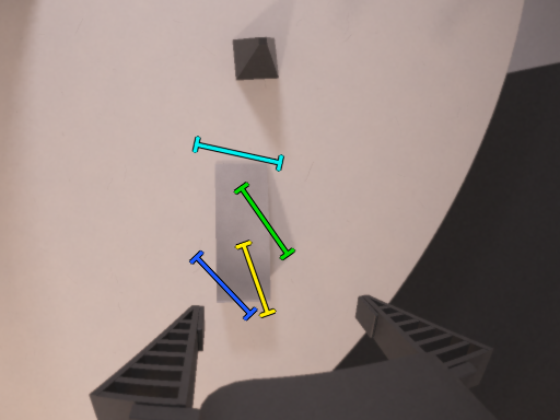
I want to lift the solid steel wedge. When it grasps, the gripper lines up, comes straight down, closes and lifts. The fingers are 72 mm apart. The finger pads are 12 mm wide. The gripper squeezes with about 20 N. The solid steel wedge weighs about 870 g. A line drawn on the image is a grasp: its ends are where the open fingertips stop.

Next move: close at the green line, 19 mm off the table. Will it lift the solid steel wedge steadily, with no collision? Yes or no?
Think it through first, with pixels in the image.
Open fingertips: (241, 188) and (287, 254)
Way in: clear.
The fingers overlap it by 5 mm from their tips.
They meet a corner or a slope.
That's too steep for friction to hold.
Answer: No
